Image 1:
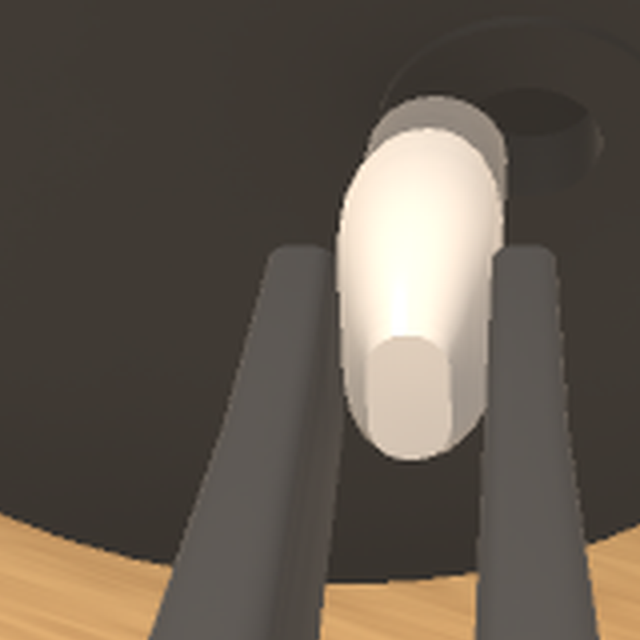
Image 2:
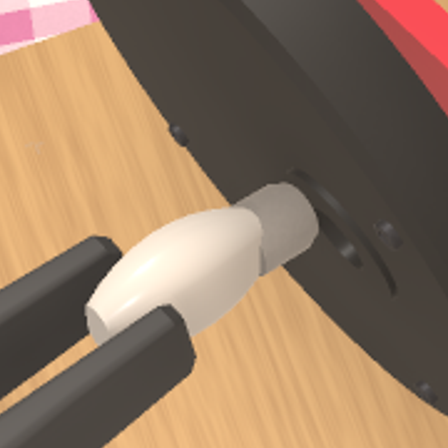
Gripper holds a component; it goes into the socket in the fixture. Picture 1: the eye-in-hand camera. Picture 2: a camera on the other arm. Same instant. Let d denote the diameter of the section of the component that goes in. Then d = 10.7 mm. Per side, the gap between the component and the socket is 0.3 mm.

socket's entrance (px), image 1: (529, 143)
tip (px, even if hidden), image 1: (438, 146)
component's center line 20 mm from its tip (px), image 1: (422, 280)
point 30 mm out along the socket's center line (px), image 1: (523, 442)
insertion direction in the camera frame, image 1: [0.00, -0.62, 0.79]
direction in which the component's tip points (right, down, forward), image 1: [0.00, -0.40, 0.92]
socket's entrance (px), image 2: (337, 238)
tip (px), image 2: (299, 209)
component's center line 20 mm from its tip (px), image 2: (185, 278)
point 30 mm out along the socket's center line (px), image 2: (172, 370)
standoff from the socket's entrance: 1.2 mm
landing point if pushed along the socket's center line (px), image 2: (305, 204)
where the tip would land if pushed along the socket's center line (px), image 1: (439, 136)

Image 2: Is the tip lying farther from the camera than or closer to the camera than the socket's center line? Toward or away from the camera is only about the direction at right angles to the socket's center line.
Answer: farther

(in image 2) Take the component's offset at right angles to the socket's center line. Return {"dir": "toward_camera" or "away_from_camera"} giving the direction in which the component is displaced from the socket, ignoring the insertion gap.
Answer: {"dir": "away_from_camera"}

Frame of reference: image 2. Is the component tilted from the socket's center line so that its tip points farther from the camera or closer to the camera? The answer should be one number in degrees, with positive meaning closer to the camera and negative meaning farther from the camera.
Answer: -13

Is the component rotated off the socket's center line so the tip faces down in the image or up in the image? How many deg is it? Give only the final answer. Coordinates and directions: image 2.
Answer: 6° down

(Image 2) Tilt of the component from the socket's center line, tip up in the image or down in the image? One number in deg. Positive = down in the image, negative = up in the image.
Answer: 6

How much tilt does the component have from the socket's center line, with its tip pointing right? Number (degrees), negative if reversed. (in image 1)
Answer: 1

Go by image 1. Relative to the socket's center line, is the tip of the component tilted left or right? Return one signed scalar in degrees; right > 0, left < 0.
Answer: 1
